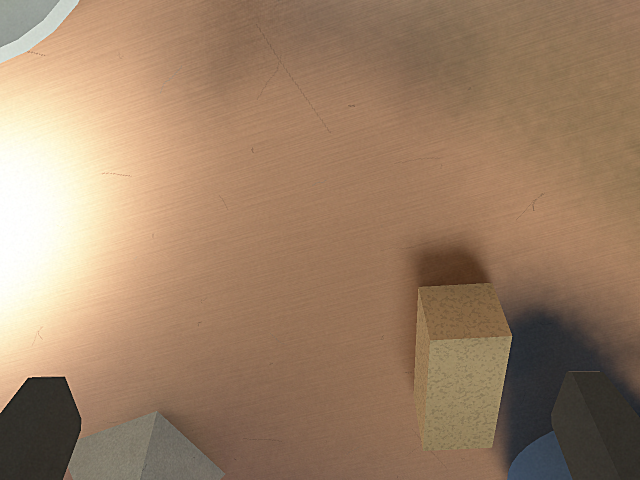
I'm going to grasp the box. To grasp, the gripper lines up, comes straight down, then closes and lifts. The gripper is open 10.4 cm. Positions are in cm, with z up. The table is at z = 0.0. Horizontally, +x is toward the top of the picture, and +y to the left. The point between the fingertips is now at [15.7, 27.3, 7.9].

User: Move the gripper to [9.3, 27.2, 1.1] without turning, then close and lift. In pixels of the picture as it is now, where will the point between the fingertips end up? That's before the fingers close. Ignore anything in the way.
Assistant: [316, 359]

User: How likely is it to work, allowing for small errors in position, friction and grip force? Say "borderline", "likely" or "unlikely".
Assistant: unlikely
